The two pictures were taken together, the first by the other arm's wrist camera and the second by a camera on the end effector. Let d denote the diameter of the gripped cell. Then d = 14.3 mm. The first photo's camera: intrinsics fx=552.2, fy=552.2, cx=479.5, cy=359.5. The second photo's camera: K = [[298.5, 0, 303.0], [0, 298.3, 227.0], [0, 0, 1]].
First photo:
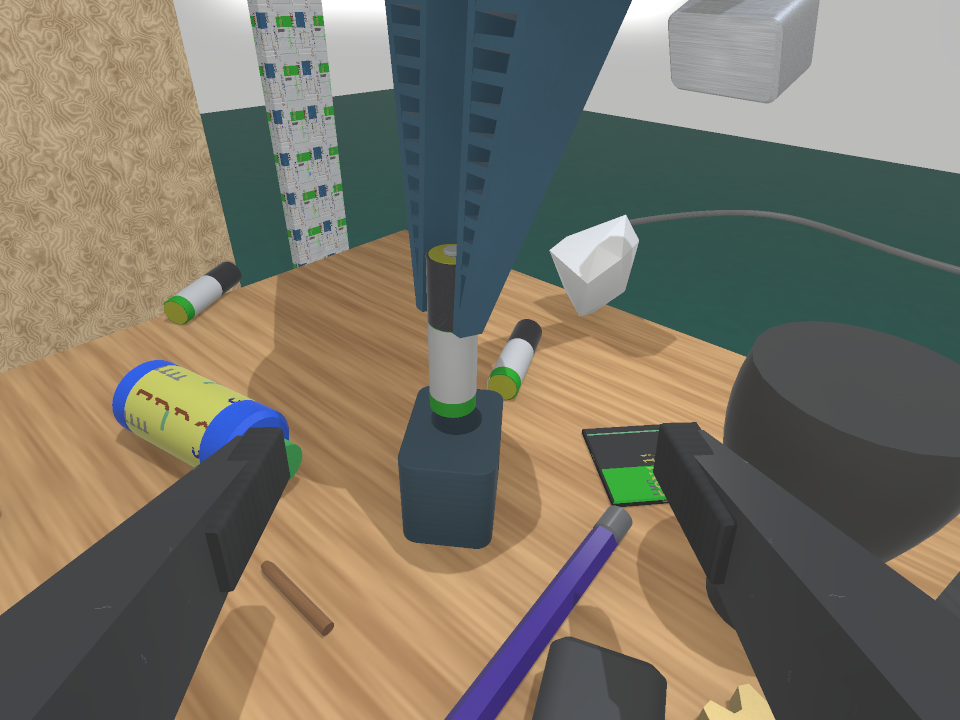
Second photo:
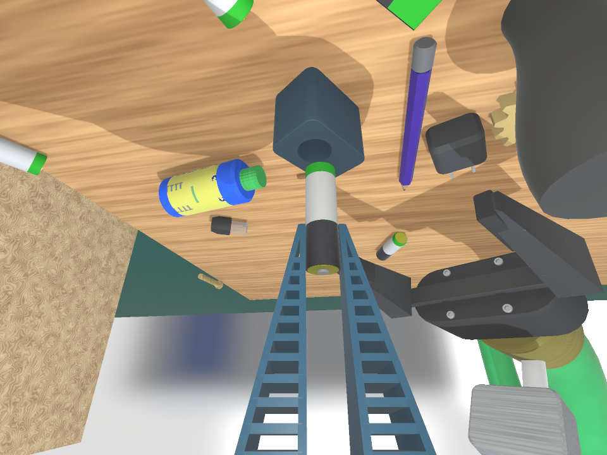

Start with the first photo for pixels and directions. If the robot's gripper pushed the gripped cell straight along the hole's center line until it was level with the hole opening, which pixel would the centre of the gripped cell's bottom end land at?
[452, 425]

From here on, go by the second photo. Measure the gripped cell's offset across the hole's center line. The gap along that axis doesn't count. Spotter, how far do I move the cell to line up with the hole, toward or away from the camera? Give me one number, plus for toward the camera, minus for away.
+3.5 mm

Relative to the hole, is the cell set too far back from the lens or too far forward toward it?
Too far back from the lens, 3.5 mm.

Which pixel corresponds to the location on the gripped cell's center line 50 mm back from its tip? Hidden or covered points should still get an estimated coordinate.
[323, 270]

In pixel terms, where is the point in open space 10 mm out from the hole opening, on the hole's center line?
[315, 168]

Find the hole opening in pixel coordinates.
[314, 151]

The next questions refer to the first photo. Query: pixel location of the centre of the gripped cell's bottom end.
[452, 403]

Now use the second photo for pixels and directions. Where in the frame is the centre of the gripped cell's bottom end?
[320, 170]

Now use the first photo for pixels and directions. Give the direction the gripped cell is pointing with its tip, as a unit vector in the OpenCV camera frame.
[-0.03, 0.83, 0.56]

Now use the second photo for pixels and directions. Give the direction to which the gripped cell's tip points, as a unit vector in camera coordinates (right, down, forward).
[0.00, -0.90, 0.44]

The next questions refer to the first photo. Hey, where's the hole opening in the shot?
[456, 417]

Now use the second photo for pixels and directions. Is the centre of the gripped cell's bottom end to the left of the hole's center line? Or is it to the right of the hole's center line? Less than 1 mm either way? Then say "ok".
Right

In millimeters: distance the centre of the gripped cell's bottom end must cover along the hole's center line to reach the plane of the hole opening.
9.0 mm

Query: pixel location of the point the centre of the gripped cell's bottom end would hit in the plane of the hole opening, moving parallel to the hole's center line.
[319, 155]

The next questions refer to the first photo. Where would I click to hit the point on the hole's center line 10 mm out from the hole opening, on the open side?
[456, 393]
